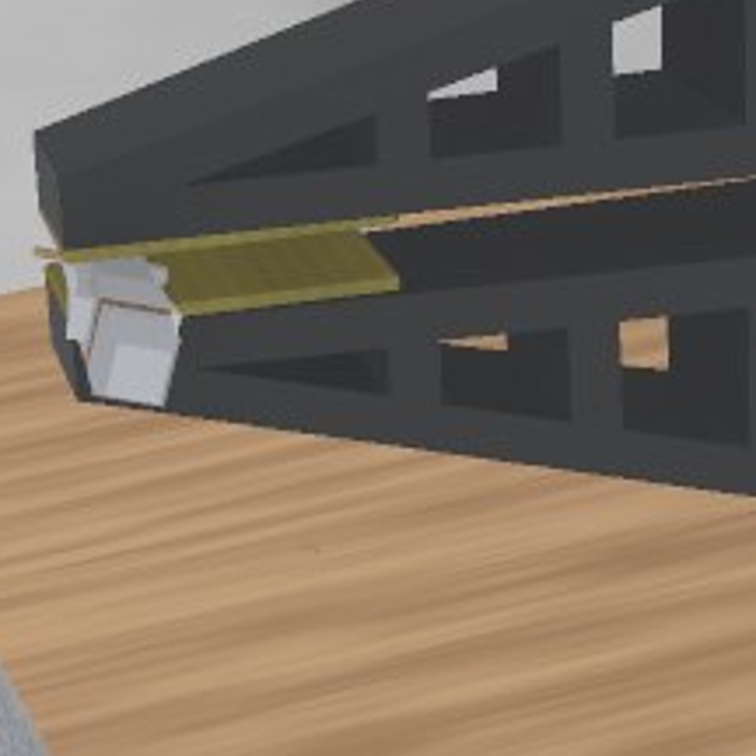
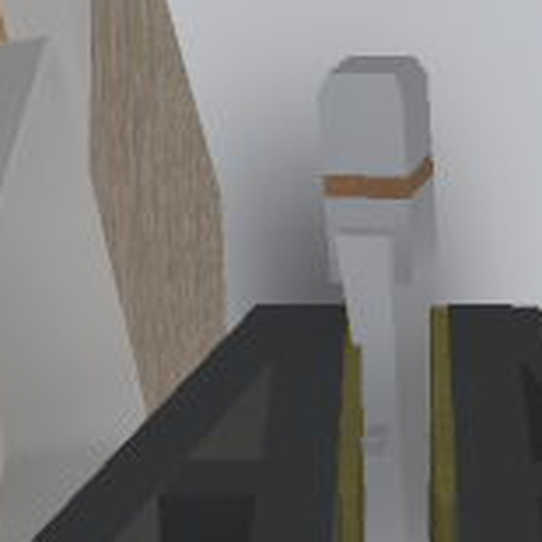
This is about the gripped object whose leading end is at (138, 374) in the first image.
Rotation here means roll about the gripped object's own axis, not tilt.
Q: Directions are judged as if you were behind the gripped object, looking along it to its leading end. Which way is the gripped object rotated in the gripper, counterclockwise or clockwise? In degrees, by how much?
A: 17 degrees counterclockwise
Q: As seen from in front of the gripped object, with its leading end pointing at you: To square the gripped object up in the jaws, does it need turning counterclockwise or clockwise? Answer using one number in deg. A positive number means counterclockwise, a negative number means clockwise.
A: +17
